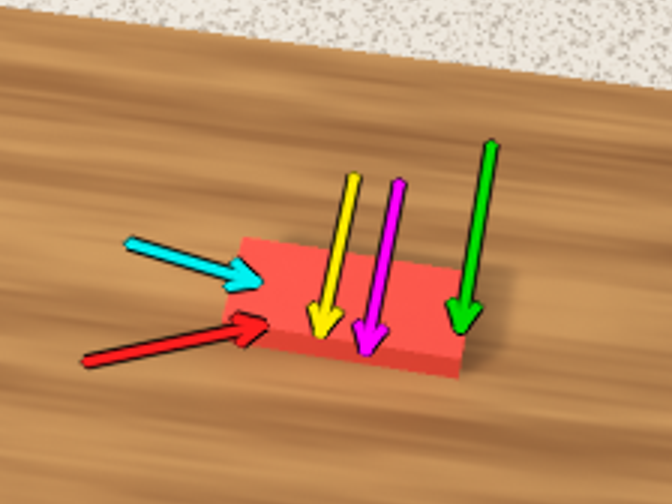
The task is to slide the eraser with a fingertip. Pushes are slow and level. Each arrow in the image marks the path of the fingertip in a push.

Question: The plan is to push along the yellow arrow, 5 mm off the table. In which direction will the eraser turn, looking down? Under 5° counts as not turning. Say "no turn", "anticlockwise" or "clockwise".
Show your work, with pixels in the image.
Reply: The push goes from [354, 176] to [320, 332].
In the image, it goes mostly down.
The center of mass is at [350, 307].
The push's line passes left of the center of mass.
Pushing down, left of the center of mass, turns it counterclockwise.
Answer: anticlockwise
